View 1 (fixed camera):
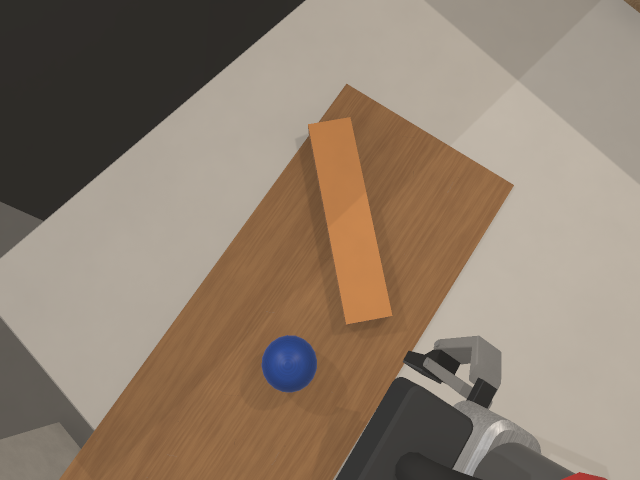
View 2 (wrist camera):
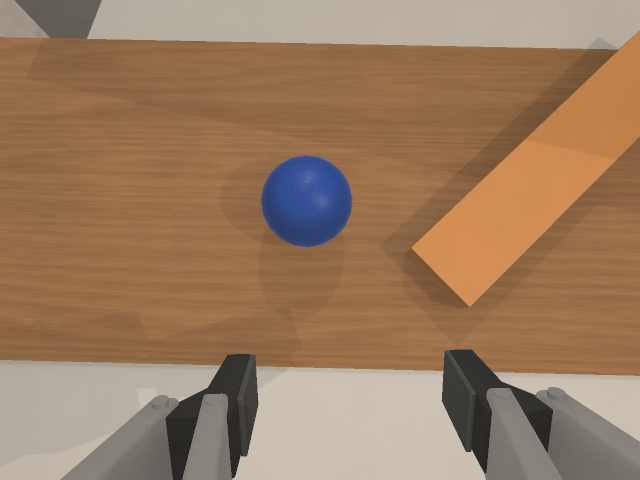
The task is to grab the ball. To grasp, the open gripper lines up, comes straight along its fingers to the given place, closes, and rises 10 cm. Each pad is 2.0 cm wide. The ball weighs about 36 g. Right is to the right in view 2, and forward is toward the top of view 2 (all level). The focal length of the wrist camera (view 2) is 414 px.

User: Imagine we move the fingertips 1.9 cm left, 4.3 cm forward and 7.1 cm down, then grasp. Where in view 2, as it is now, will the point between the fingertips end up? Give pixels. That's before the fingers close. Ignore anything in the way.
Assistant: (305, 278)

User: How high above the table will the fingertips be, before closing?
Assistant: 1.3 cm

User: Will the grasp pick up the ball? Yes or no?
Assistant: No

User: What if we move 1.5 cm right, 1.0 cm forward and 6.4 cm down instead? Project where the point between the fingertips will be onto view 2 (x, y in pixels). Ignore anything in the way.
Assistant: (369, 340)

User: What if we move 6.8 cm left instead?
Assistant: (159, 377)
